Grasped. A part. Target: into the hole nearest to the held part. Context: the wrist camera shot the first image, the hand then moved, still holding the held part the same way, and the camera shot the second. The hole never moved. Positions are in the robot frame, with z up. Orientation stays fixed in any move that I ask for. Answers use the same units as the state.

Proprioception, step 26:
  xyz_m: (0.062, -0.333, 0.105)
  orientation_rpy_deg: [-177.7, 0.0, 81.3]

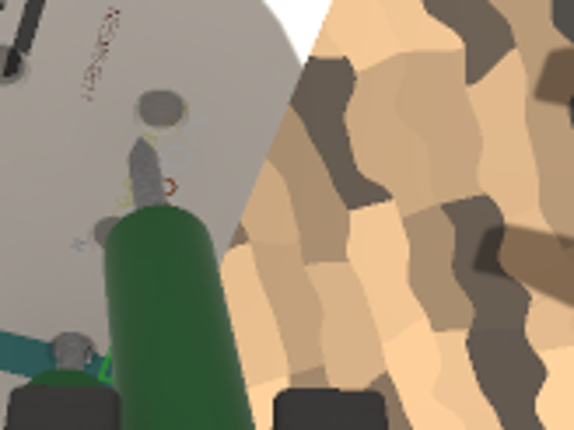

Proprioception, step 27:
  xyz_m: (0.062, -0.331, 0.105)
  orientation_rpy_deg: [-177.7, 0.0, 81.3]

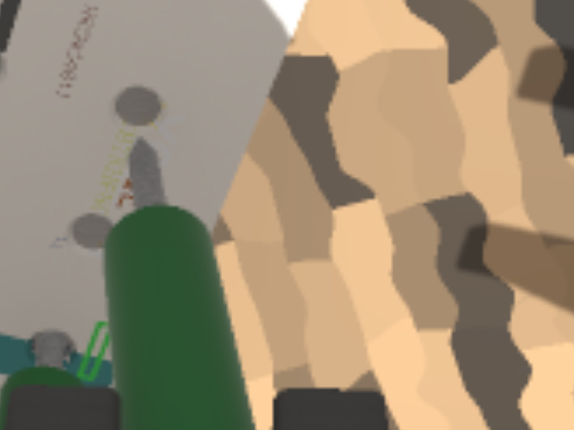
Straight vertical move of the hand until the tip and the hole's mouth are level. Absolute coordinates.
(0.062, -0.331, 0.104)
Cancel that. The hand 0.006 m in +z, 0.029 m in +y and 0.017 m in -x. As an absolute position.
(0.045, -0.302, 0.111)
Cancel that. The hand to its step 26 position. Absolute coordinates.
(0.062, -0.333, 0.105)
